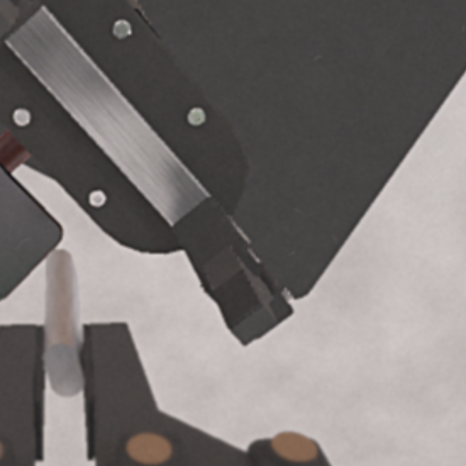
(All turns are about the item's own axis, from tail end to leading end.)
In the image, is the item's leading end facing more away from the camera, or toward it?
away
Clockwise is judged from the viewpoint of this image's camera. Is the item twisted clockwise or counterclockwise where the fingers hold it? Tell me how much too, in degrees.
counterclockwise, 12°
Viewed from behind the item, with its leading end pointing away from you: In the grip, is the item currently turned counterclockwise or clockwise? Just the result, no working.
counterclockwise
